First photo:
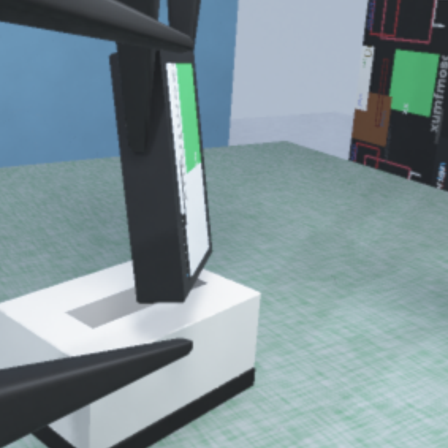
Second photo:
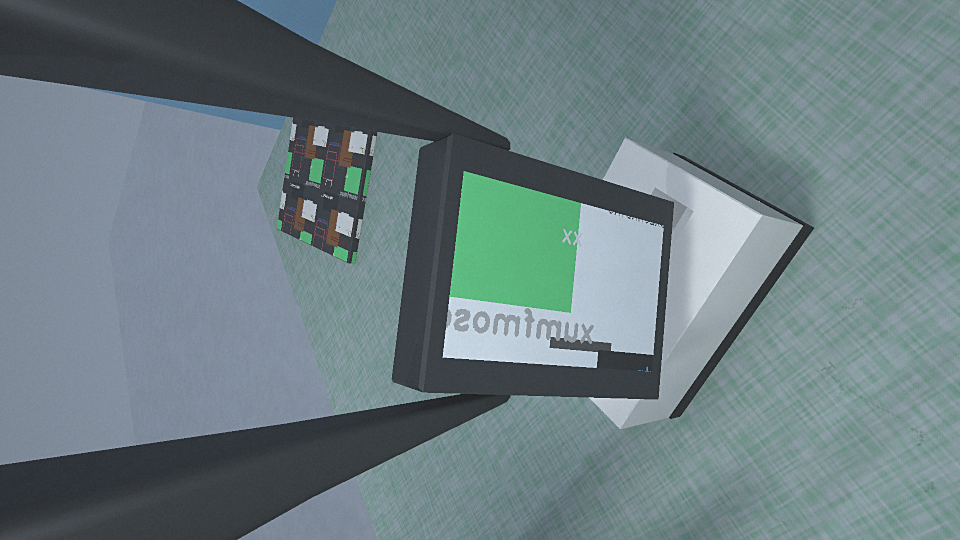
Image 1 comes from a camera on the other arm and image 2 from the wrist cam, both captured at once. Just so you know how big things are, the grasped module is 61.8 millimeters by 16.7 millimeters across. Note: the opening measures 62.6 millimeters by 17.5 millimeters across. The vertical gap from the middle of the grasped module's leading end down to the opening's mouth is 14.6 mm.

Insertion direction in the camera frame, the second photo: [0.74, 0.05, 0.67]
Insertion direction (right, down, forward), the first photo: [-0.04, 0.96, 0.29]
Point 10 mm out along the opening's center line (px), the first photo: (141, 273)
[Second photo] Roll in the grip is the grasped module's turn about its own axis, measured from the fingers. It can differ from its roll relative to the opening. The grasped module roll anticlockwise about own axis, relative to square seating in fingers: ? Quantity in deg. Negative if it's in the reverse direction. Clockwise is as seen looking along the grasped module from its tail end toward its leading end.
1
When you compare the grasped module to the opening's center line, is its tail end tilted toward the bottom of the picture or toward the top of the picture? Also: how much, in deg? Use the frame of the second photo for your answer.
5° up
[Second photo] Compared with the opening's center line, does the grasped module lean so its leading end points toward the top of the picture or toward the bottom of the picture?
Down
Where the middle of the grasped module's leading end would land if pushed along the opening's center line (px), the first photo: (177, 311)
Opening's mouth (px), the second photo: (628, 275)
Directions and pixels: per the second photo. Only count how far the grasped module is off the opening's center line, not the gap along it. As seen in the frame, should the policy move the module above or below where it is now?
Above
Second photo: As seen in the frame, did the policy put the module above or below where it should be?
Below
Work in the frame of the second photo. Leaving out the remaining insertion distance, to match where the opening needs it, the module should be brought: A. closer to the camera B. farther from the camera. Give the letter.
B
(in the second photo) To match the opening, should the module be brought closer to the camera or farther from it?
Farther
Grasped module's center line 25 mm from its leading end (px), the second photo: (591, 289)
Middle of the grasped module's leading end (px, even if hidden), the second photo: (647, 299)
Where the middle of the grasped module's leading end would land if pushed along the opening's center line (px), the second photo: (670, 299)
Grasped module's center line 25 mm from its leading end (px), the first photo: (172, 211)
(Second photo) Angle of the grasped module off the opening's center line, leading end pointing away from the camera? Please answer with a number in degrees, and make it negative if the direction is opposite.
-10
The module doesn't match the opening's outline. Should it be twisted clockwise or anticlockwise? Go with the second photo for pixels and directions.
clockwise
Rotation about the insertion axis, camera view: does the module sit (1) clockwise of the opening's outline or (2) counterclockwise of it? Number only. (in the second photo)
2
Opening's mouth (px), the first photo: (140, 296)
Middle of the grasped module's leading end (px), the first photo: (179, 276)
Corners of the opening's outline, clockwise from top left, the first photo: (63, 312), (179, 270), (208, 283), (92, 329)
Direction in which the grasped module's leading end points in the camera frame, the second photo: [0.83, 0.14, 0.54]
